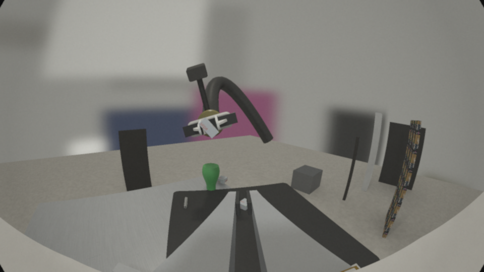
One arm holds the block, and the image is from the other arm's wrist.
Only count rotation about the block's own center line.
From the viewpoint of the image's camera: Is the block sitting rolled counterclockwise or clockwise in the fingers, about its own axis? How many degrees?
Counterclockwise, 26.6 deg
